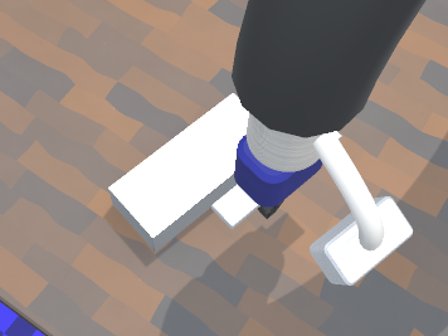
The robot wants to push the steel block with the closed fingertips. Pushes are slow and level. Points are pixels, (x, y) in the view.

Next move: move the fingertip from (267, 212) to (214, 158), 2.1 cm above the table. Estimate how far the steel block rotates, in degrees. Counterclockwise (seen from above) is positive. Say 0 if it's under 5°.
17
